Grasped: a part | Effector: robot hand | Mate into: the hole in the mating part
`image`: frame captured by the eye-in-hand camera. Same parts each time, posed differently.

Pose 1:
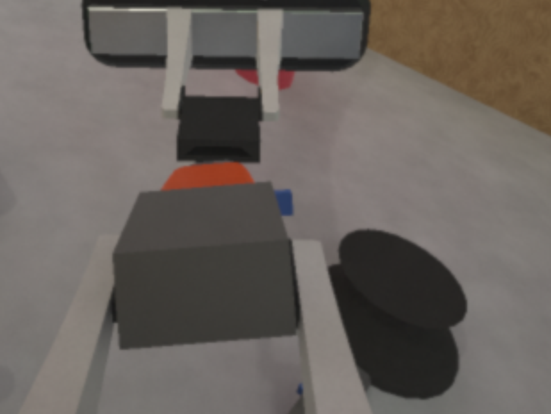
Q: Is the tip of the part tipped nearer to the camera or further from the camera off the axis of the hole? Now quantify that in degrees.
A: 21.8° further
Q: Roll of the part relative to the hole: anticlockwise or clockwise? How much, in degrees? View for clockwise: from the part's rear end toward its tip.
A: 5.5° anticlockwise
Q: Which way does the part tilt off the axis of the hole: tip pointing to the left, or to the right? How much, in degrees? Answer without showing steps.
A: 0.4° left
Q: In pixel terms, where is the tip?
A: (211, 164)
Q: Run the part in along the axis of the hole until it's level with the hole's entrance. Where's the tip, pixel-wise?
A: (213, 142)
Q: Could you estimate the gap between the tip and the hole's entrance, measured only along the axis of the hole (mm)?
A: 11.0

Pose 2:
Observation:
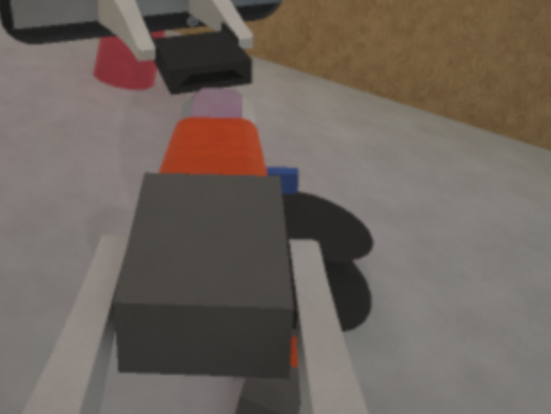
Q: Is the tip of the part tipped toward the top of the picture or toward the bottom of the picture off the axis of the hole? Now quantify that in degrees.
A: 2.3° up
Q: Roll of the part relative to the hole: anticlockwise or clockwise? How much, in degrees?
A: 0.0°
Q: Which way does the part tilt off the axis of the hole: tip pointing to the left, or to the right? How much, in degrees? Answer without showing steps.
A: 19.1° right
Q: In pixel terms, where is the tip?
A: (218, 91)
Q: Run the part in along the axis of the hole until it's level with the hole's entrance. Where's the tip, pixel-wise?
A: (206, 73)
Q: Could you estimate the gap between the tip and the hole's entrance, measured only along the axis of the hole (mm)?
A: 12.2

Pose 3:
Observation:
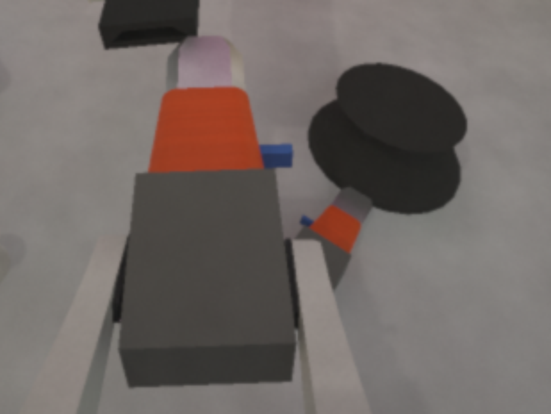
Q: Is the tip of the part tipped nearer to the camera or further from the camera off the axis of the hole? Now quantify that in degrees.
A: 2.0° nearer
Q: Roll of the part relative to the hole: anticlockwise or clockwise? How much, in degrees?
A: 5.6° clockwise
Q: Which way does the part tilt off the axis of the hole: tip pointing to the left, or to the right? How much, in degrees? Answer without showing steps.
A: 1.8° left
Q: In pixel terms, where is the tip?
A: (204, 38)
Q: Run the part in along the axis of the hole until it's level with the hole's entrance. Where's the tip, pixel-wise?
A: (204, 37)
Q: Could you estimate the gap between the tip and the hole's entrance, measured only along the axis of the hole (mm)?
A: 0.7

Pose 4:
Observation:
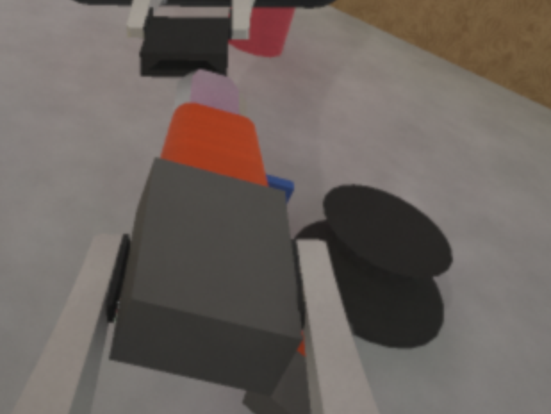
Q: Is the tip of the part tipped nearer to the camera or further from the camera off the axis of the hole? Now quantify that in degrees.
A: 3.3° nearer
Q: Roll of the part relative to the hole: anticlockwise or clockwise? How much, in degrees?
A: 17.7° clockwise
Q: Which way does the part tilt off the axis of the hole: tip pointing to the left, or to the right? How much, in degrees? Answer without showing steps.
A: 1.1° left
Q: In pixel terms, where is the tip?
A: (214, 76)
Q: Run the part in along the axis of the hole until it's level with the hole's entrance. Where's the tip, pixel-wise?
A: (215, 62)
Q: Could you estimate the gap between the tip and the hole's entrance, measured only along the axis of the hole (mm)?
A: 8.1

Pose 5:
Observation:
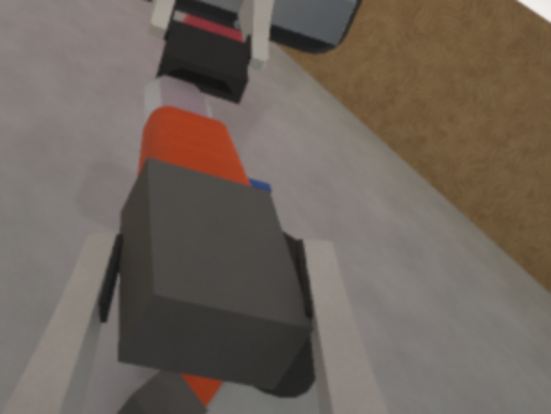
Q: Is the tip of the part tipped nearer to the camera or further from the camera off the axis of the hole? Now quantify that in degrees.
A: 1.4° nearer
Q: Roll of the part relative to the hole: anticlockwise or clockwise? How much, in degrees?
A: 5.8° clockwise
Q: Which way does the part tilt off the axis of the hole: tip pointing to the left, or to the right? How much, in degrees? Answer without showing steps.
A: 10.1° left
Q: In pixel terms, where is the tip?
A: (178, 83)
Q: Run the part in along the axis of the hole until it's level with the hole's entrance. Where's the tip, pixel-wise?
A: (180, 73)
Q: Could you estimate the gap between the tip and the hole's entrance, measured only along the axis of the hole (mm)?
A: 5.9
